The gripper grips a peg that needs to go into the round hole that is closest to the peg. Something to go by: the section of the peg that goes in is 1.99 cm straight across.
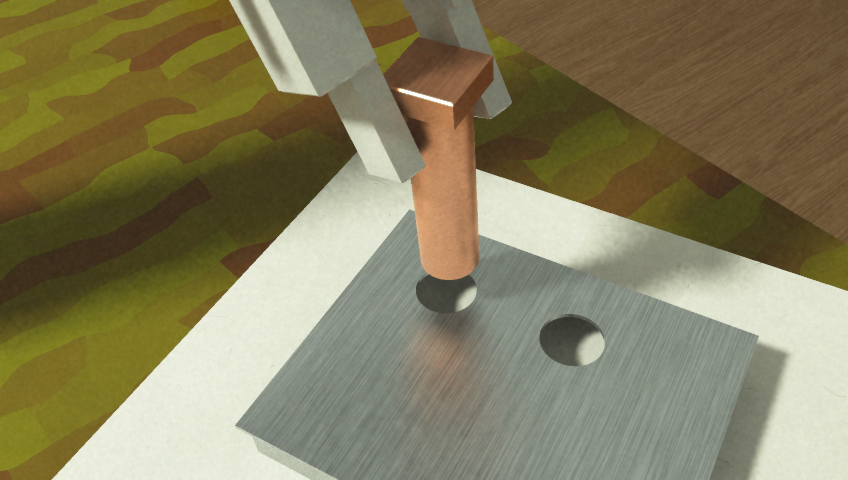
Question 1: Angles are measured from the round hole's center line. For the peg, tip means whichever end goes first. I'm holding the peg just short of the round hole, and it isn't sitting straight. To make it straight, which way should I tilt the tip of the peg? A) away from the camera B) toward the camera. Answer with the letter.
B
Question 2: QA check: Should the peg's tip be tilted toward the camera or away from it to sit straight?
The tip should be tilted 1.5° toward the camera.
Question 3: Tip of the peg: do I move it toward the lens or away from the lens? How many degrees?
Toward the lens, 1.5°
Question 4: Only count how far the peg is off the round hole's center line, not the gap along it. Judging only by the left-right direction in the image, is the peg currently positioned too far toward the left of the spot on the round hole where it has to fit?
No
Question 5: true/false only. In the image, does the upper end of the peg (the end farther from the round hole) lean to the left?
true
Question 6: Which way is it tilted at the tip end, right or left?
right
